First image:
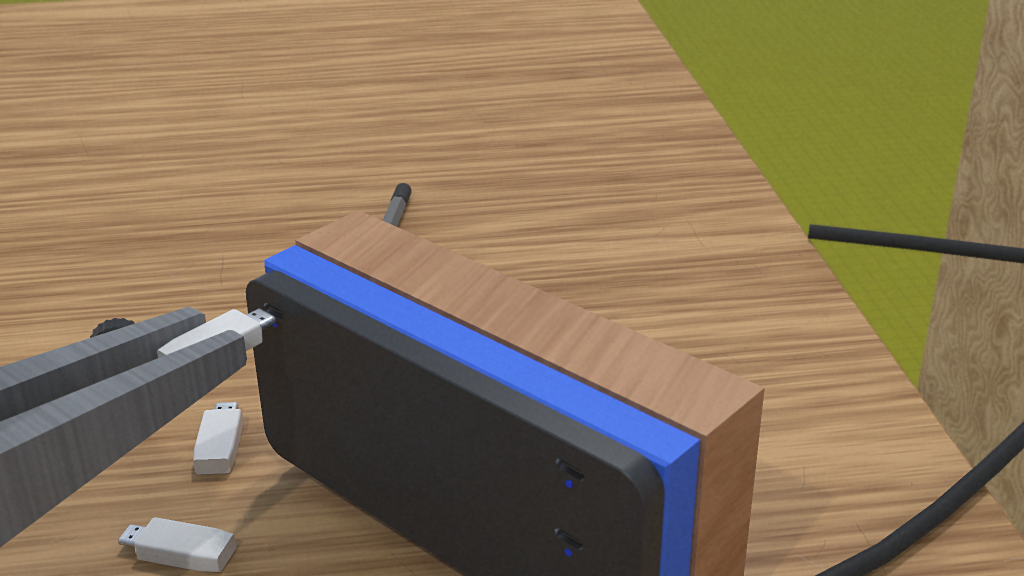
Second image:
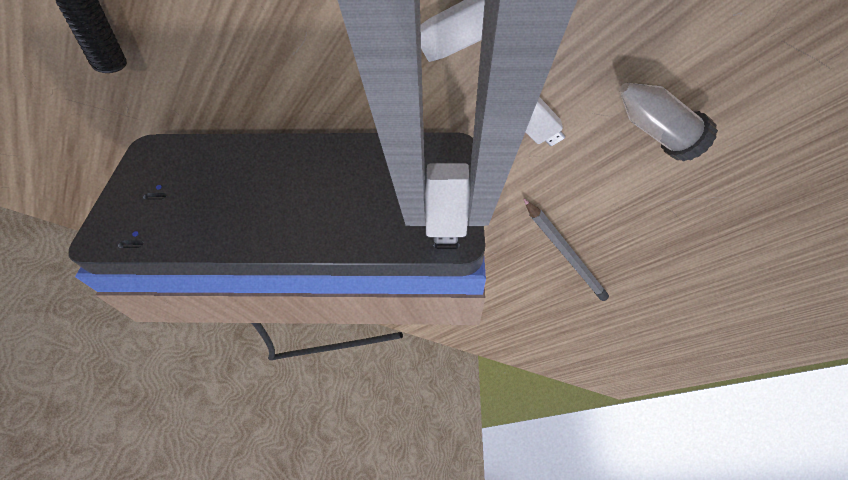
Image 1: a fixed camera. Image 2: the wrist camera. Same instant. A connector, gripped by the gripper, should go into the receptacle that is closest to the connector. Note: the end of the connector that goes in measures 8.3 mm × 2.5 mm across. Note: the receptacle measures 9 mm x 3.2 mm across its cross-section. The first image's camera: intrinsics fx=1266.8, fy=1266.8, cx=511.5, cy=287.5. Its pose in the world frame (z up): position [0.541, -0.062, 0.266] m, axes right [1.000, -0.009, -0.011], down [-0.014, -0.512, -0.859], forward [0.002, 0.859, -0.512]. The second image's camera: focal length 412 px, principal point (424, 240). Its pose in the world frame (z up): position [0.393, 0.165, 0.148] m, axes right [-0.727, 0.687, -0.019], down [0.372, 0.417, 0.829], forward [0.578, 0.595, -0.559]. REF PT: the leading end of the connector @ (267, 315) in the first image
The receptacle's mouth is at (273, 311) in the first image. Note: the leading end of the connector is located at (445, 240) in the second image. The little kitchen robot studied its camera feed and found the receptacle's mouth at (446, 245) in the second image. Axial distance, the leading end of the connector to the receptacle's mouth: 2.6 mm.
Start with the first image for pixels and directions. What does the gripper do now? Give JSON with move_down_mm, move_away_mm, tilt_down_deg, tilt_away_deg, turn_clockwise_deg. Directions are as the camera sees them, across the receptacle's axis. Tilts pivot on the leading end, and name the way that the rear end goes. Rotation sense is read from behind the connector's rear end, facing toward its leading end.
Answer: {"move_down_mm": -0.3, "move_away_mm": 0.2, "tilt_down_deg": 0, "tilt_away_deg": 0, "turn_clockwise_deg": 0}
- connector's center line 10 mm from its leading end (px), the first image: (240, 329)
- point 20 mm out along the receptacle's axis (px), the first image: (218, 339)
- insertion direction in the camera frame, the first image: [0.66, -0.39, 0.64]
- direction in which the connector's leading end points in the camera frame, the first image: [0.66, -0.39, 0.64]
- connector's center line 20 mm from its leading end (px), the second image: (446, 204)
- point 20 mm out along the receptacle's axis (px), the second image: (447, 209)
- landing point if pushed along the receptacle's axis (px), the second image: (445, 245)
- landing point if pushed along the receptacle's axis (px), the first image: (274, 311)
